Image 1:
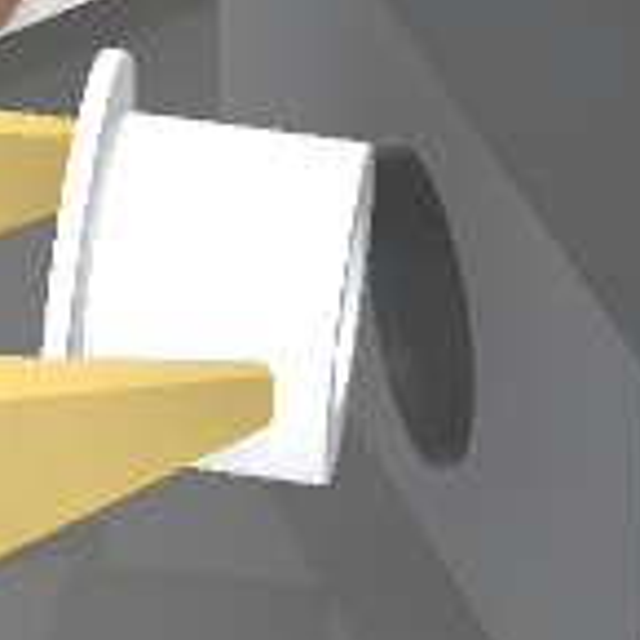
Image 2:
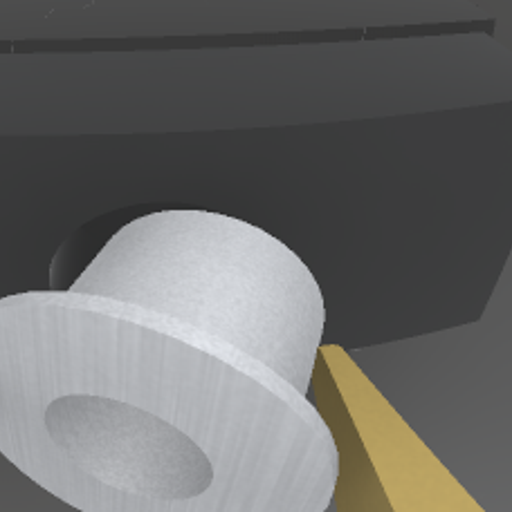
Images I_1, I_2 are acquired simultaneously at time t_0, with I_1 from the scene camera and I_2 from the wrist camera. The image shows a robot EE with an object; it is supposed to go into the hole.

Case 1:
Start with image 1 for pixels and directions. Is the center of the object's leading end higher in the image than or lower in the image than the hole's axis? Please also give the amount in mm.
0.4 mm higher
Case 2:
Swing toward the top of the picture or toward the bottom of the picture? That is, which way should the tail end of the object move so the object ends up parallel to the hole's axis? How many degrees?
16.8 degrees down
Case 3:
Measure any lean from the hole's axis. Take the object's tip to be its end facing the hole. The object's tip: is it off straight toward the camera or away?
Toward, by 19.4°.
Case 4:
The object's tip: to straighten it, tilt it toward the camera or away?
Away, by 19.4°.
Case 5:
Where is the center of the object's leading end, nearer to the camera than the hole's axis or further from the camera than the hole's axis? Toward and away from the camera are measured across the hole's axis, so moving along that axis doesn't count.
nearer
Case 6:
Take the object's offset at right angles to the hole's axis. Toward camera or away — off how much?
6.9 mm toward the camera.
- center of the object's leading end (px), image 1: (349, 314)
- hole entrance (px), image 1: (418, 307)
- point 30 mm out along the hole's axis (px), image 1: (101, 359)
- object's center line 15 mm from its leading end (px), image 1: (183, 292)
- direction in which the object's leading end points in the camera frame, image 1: [0.98, 0.13, -0.12]
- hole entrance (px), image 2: (157, 283)
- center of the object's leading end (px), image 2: (205, 306)
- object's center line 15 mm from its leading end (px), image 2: (162, 387)
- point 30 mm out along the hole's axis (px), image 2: (170, 466)
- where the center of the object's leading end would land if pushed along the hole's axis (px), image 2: (198, 262)
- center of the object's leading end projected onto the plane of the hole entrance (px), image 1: (439, 299)
